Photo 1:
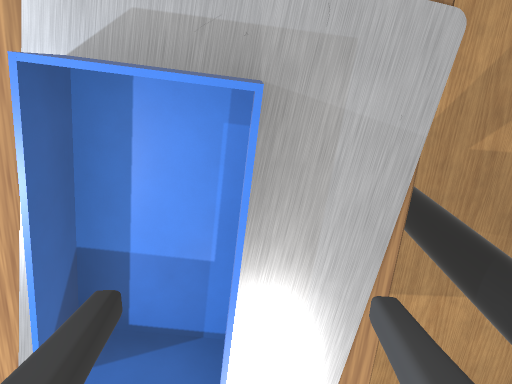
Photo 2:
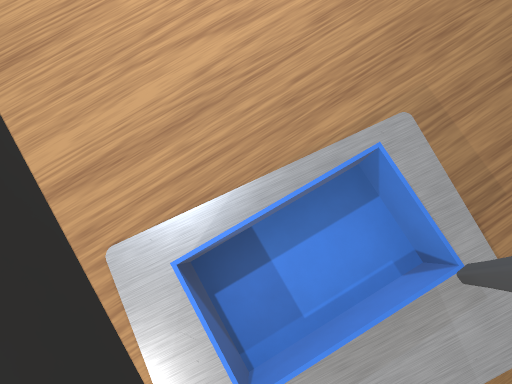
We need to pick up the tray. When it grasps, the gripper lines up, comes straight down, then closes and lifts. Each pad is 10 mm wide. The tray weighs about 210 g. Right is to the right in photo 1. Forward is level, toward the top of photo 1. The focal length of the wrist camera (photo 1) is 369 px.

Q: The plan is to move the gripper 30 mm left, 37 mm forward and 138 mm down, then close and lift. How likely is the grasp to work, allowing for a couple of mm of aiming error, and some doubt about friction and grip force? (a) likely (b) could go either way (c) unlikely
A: b

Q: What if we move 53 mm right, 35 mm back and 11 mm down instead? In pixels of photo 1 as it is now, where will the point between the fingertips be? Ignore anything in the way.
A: (401, 372)
